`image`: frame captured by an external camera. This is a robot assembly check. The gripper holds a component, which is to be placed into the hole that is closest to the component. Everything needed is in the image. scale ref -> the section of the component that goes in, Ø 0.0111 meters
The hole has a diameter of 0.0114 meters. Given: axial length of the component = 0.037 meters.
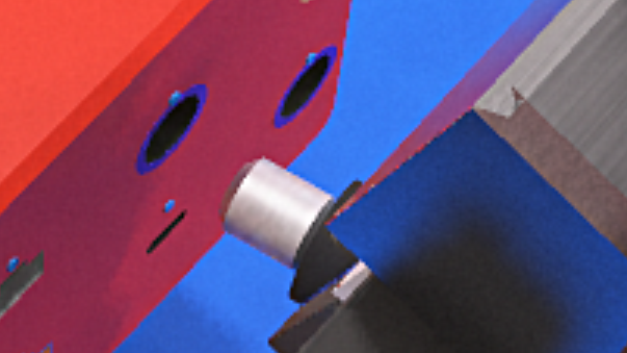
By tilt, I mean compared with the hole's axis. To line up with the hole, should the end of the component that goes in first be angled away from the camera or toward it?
away

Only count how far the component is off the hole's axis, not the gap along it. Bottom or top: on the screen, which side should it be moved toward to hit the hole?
top

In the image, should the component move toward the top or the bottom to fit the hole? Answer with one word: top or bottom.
top

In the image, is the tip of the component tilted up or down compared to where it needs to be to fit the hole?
down
